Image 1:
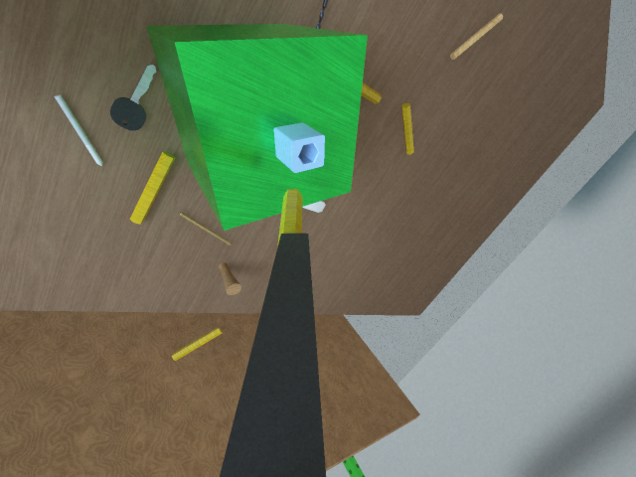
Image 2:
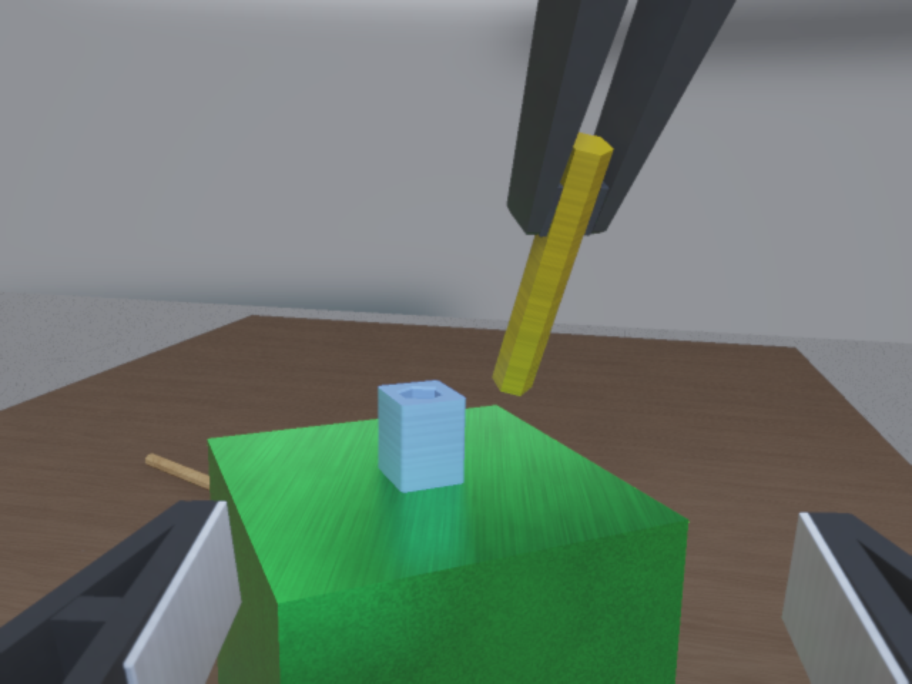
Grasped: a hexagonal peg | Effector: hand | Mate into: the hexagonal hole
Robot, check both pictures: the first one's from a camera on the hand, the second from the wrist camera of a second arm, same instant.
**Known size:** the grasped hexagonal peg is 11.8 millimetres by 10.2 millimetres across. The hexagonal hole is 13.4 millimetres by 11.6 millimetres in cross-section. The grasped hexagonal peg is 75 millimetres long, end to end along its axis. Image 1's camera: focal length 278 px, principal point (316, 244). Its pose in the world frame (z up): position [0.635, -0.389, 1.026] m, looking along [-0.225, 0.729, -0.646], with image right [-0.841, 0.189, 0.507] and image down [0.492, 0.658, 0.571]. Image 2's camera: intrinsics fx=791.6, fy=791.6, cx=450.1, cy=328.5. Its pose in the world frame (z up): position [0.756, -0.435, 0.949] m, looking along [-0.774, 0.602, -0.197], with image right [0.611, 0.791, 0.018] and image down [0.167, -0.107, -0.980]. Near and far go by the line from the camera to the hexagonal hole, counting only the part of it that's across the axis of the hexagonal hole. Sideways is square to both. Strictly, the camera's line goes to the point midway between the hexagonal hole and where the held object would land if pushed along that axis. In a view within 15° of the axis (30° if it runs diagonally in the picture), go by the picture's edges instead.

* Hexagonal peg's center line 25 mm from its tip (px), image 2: (533, 314)
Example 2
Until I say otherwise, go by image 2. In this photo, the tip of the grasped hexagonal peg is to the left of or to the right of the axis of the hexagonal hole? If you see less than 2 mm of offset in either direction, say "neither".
Right
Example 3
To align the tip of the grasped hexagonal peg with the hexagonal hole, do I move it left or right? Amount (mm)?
26 mm left
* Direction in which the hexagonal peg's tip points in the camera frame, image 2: [-0.19, 0.77, 0.61]
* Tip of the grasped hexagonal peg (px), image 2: (511, 382)
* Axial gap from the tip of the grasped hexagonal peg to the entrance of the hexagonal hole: 5 mm
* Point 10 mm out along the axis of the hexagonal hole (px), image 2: (421, 359)
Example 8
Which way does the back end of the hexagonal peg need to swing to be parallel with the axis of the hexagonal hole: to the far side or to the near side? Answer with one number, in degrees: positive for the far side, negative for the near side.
27
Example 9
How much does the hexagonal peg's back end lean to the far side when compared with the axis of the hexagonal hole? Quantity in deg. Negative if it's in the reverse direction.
-27
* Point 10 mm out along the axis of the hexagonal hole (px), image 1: (317, 160)
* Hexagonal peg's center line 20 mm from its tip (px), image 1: (291, 214)
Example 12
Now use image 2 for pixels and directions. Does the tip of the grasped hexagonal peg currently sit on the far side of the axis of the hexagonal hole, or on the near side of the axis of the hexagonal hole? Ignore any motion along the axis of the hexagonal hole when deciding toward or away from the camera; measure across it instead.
Near side
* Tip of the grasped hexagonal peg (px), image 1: (293, 196)
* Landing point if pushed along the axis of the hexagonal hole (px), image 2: (511, 397)
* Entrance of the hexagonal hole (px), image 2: (421, 392)
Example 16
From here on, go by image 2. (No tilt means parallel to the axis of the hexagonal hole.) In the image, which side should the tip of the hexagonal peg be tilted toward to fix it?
Right
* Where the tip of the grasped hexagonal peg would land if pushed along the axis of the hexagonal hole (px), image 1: (289, 193)
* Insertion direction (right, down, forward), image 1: [-0.51, -0.57, 0.65]
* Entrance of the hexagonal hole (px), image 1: (309, 154)
